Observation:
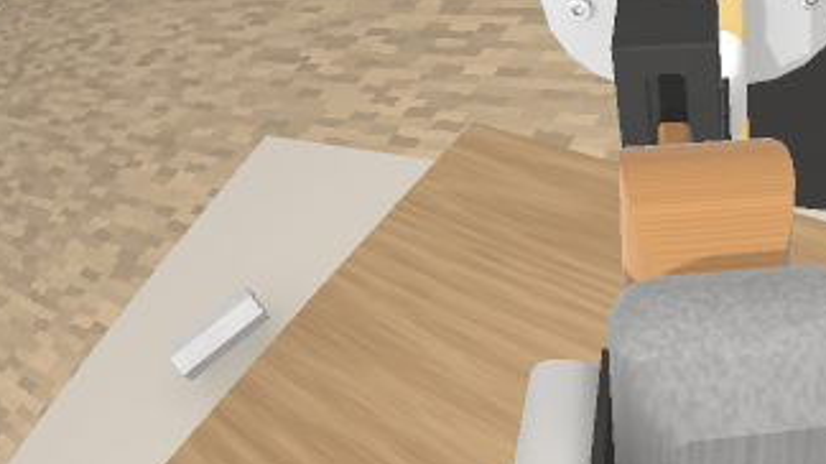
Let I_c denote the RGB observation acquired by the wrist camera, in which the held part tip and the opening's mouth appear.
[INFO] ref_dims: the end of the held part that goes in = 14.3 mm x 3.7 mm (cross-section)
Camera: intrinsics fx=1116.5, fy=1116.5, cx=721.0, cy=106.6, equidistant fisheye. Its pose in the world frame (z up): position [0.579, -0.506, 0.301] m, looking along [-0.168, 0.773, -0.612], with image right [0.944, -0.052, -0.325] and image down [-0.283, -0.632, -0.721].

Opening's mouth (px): (670, 125)
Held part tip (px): (671, 162)
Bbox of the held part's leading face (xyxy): [659, 121, 682, 200]
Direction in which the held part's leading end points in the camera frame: [-0.16, -0.47, 0.86]
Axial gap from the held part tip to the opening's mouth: 11.5 mm
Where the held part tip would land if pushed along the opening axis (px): (672, 110)
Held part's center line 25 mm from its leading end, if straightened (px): (666, 301)
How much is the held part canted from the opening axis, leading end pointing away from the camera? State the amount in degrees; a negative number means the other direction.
5
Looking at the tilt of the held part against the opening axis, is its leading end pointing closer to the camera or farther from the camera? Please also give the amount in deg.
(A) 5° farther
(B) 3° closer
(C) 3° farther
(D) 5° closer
A
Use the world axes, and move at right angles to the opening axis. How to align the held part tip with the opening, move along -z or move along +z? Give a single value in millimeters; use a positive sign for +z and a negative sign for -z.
-2.1
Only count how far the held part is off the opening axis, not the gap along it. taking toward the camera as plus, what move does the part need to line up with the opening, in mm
-2.4 mm
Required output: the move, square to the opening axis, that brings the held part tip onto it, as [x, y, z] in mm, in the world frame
[-1.1, -0.2, -2.1]
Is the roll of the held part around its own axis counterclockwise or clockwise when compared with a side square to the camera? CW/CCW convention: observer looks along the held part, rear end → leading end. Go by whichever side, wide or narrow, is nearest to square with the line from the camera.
Clockwise
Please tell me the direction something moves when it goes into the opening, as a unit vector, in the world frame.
[0.00, 0.99, -0.10]
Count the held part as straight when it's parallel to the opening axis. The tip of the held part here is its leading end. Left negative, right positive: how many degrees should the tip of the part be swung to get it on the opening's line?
8°
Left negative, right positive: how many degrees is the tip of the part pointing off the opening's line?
-8°
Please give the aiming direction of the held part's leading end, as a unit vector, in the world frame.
[-0.17, 0.98, -0.13]
